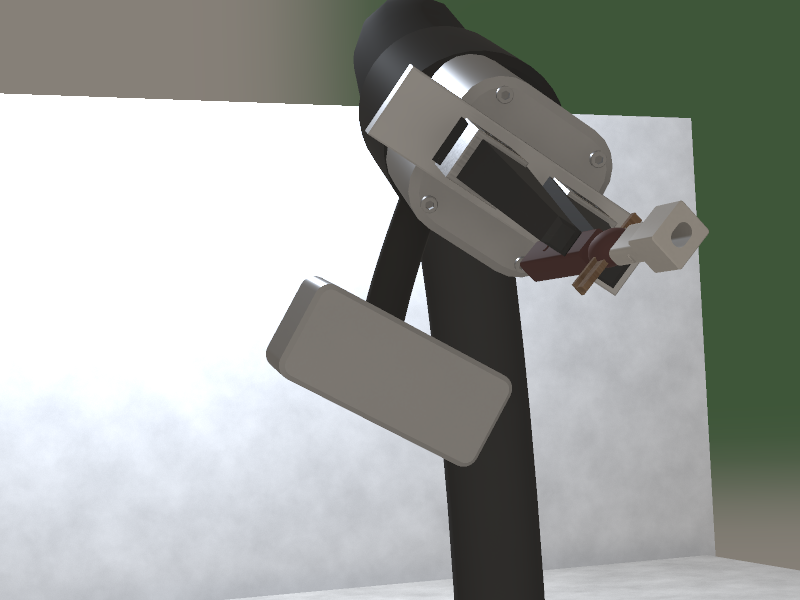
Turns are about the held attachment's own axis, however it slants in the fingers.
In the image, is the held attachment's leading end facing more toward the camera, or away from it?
Toward
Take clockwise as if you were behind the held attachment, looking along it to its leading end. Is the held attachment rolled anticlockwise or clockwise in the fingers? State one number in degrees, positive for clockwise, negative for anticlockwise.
-13
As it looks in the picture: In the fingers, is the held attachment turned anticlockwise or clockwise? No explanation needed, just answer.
Clockwise
